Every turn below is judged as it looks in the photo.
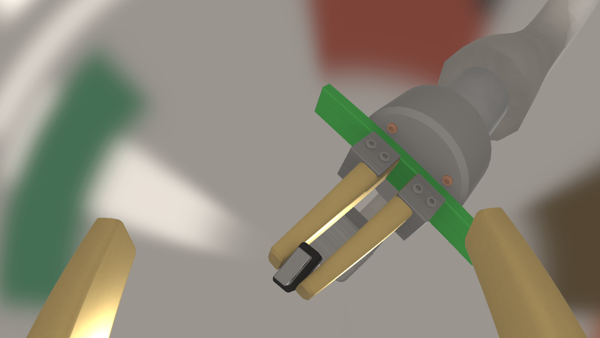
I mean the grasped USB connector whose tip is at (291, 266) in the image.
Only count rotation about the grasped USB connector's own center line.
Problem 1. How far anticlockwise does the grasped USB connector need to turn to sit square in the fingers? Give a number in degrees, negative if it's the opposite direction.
-8
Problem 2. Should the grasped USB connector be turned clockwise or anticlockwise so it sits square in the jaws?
clockwise
